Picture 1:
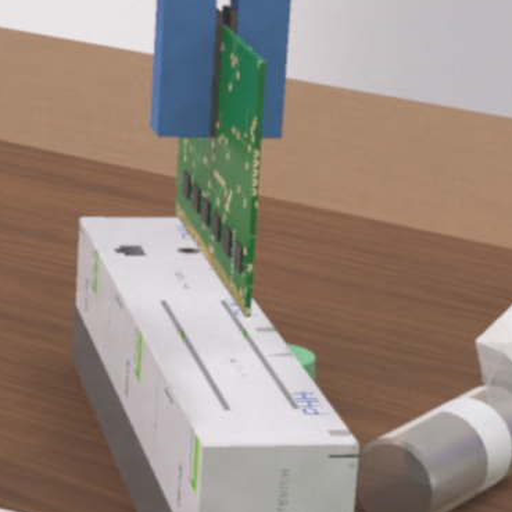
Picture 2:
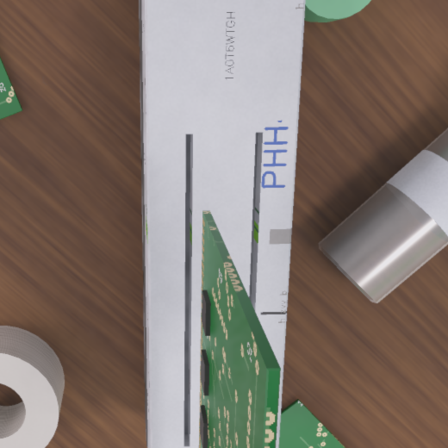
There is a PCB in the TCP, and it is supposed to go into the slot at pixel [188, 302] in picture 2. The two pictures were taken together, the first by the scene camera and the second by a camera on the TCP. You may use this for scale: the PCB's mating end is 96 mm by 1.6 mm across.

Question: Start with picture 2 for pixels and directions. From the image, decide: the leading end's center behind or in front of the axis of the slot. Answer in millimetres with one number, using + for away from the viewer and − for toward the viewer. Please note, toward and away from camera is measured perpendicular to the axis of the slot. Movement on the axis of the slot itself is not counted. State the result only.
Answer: 12.2
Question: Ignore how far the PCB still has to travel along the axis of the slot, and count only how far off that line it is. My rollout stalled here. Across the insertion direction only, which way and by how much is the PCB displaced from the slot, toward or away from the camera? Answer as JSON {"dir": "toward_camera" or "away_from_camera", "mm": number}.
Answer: {"dir": "away_from_camera", "mm": 12.2}
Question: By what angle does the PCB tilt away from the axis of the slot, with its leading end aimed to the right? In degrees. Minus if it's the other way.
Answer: 1
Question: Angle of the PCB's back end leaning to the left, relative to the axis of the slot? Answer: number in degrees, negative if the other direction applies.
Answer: 1
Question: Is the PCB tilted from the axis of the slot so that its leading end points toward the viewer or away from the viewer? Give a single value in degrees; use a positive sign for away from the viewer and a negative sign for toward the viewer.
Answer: -1
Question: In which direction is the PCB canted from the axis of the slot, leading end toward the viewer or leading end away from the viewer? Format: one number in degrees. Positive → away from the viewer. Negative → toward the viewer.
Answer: -1
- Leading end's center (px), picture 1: [210, 261]
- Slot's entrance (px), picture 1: [192, 351]
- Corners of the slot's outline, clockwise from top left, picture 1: [160, 302], [166, 302], [229, 407], [222, 407]
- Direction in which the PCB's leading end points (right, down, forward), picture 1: [-0.05, 0.96, 0.29]
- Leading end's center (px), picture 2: [202, 400]
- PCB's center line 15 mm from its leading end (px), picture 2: [210, 441]
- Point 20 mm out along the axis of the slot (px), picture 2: [196, 336]
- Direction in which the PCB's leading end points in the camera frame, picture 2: [0.02, -0.29, 0.96]
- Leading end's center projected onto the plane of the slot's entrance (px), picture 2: [190, 341]
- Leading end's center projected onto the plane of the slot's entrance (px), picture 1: [203, 365]
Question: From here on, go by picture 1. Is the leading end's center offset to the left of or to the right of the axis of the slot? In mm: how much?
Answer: Right, 3.2 mm
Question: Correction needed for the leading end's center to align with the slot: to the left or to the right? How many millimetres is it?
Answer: Left, 3.2 mm
